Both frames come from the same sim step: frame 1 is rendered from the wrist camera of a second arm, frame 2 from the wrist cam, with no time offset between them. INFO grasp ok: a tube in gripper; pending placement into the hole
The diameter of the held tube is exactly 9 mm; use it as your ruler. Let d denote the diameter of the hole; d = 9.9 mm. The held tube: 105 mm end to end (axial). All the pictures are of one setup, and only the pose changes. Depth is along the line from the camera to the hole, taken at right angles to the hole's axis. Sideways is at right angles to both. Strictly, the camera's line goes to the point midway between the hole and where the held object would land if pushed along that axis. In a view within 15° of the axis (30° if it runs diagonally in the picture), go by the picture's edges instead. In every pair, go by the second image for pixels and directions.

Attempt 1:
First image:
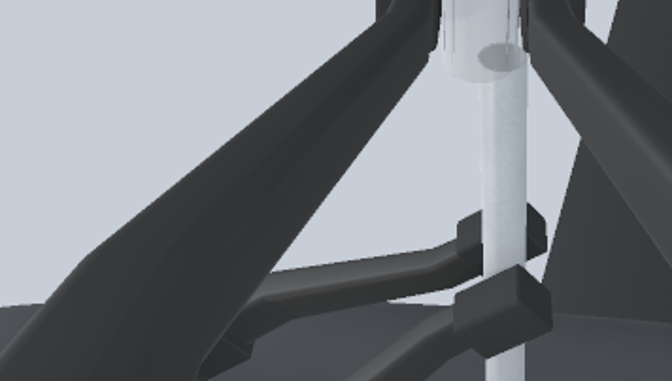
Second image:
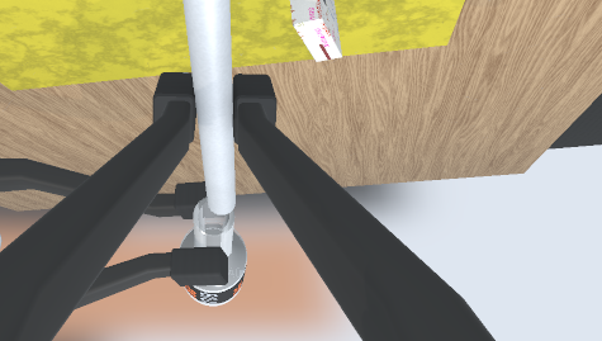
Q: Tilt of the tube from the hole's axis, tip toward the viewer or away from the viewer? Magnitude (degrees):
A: 2 degrees toward
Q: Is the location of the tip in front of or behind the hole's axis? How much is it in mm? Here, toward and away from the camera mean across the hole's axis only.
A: 4.2 mm behind

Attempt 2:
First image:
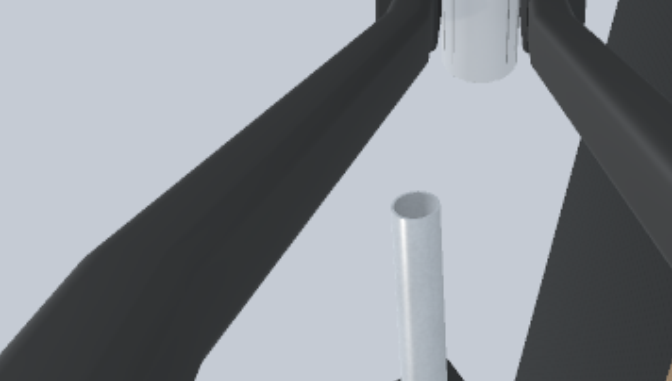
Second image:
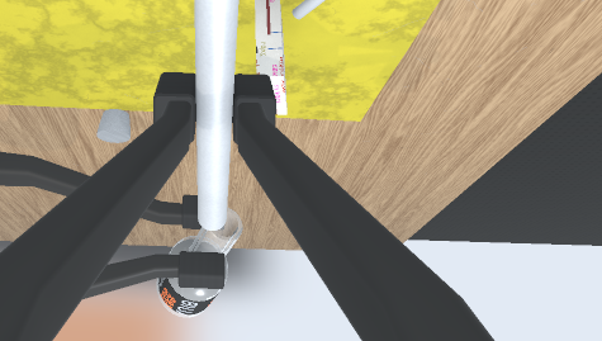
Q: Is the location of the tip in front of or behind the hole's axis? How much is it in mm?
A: 15.1 mm in front

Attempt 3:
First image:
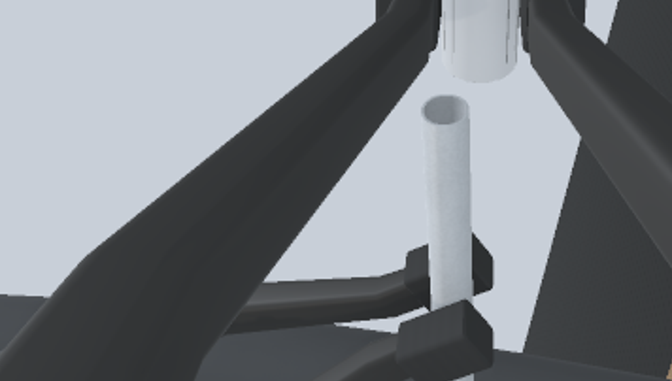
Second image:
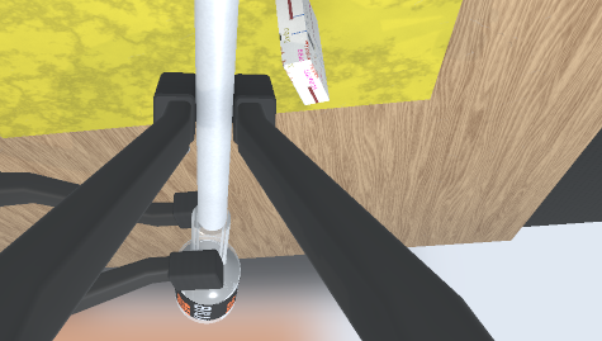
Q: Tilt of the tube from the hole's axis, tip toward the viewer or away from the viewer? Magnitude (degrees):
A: 1 degree toward
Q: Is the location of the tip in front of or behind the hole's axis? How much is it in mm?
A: 6.2 mm in front

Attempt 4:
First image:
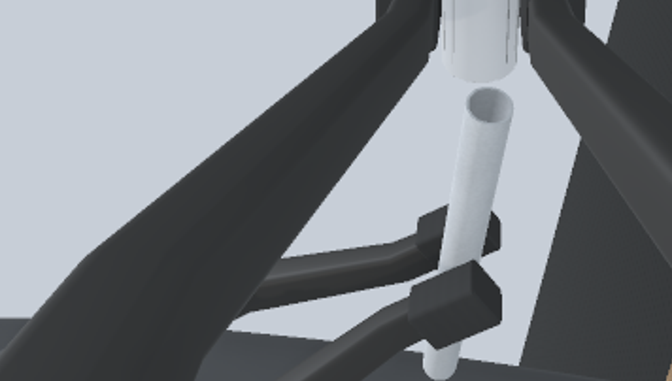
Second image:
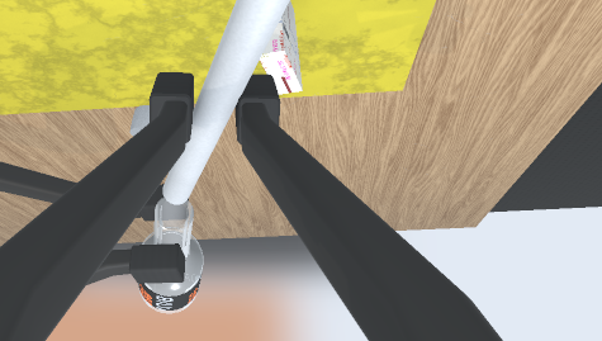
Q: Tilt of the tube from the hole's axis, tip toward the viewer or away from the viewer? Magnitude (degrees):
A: 6 degrees away
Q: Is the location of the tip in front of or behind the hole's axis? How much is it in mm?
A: 2.1 mm behind

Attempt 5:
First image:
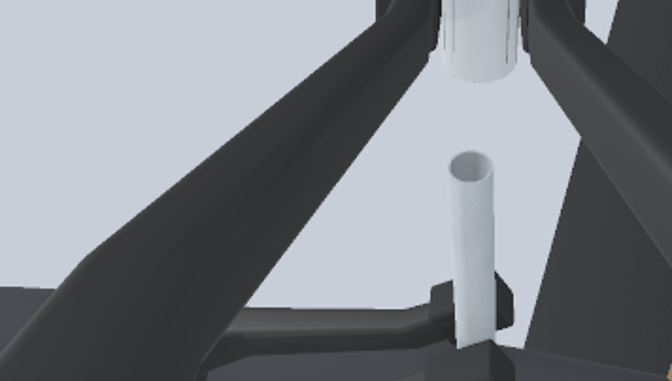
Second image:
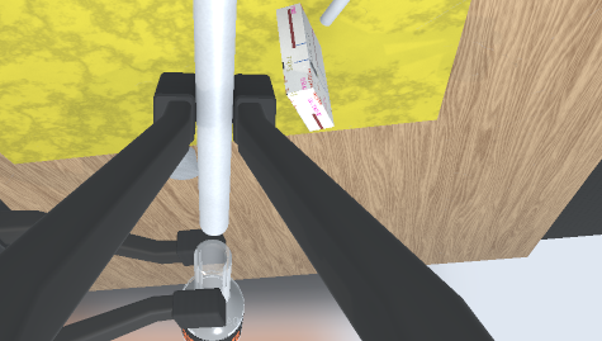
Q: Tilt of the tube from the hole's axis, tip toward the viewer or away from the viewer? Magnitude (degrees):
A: 2 degrees toward
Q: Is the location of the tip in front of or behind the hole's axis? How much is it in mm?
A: 1.4 mm in front
